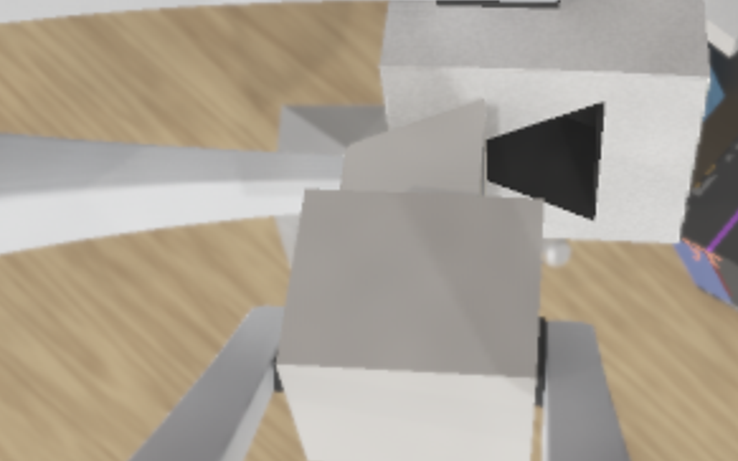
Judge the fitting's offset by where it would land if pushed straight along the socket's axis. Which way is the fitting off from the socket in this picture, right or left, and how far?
Left, 14.3 mm
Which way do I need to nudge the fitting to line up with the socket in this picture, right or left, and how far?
Right, 14.3 mm
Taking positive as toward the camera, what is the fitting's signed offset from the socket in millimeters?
+2.2 mm
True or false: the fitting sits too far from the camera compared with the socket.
False
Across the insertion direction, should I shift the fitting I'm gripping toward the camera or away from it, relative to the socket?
I should shift it away from the camera.
